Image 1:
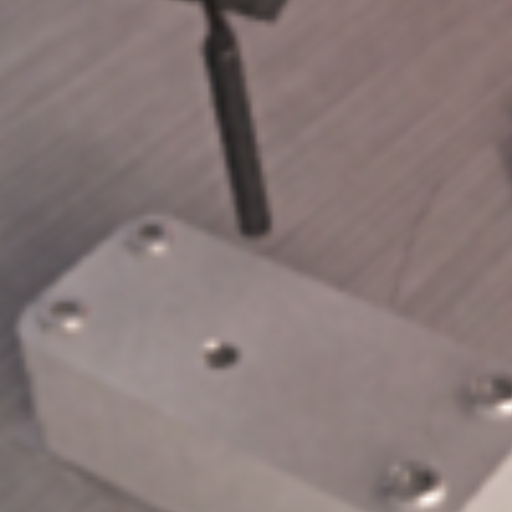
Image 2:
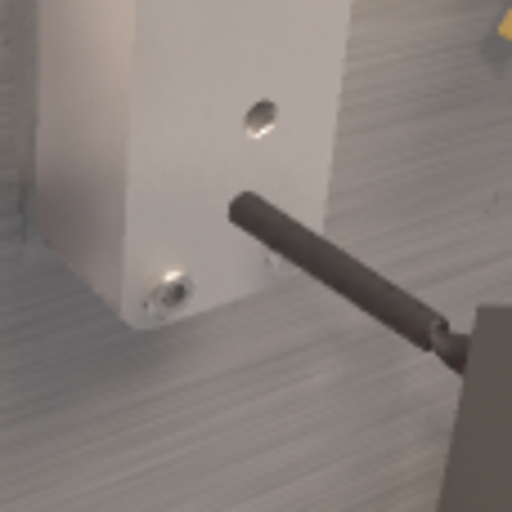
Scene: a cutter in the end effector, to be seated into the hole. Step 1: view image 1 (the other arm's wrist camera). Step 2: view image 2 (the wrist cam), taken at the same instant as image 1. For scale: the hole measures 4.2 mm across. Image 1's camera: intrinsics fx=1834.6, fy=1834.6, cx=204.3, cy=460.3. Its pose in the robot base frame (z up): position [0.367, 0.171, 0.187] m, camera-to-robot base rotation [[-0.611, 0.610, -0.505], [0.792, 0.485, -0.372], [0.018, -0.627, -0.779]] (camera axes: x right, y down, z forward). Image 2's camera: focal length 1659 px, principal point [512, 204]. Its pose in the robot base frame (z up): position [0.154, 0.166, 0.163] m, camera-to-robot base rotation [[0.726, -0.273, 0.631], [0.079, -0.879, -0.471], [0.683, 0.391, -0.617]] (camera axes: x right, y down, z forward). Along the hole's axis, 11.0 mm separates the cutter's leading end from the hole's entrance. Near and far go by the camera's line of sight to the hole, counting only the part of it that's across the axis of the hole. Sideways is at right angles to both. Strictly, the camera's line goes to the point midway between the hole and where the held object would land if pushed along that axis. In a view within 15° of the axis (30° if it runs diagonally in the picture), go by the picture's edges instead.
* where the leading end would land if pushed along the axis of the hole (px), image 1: [261, 299]
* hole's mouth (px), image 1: [220, 355]
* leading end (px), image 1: [256, 228]
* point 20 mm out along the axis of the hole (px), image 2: [375, 208]
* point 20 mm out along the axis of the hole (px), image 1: [205, 221]
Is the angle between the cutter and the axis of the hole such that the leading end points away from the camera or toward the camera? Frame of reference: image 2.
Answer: toward
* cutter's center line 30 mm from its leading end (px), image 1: [215, 24]
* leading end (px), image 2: [239, 205]
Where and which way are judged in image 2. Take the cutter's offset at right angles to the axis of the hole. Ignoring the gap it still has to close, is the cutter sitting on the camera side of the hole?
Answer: Yes
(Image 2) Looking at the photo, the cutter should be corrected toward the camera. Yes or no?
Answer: No
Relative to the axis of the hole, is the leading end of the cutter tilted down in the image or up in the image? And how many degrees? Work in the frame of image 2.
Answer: down, 6°
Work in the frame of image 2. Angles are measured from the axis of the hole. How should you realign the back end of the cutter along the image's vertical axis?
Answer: Tilt it down
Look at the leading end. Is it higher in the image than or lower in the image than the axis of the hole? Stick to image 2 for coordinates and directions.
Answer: lower
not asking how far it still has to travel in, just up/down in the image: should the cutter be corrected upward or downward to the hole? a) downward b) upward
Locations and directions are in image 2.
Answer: b
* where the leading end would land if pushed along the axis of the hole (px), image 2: [179, 154]
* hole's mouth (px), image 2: [261, 117]
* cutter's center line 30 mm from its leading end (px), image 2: [457, 349]
